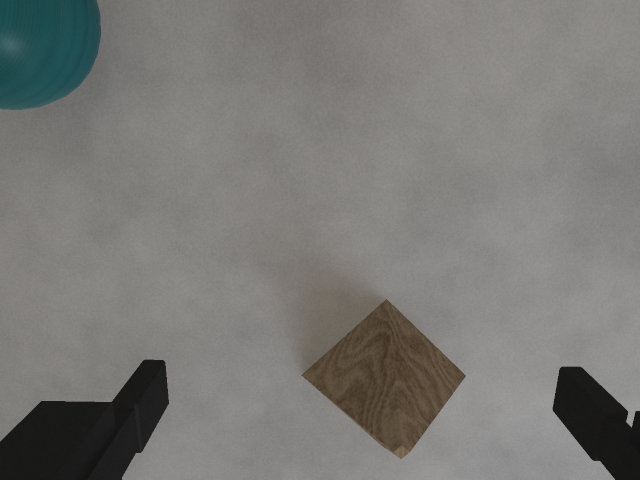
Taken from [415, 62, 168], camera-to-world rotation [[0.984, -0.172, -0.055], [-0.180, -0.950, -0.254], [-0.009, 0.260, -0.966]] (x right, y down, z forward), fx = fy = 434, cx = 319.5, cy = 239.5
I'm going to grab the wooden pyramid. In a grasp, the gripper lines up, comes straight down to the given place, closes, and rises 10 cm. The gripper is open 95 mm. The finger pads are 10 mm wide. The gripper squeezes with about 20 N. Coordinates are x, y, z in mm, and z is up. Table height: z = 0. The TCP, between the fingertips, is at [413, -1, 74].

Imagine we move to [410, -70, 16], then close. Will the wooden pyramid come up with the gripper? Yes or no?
No

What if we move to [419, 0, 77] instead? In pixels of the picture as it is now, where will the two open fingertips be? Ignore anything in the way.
[185, 382] and [584, 388]

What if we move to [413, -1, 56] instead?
[189, 346] and [522, 351]

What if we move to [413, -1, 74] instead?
[167, 381] and [554, 387]

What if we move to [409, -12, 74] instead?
[165, 423] and [541, 429]
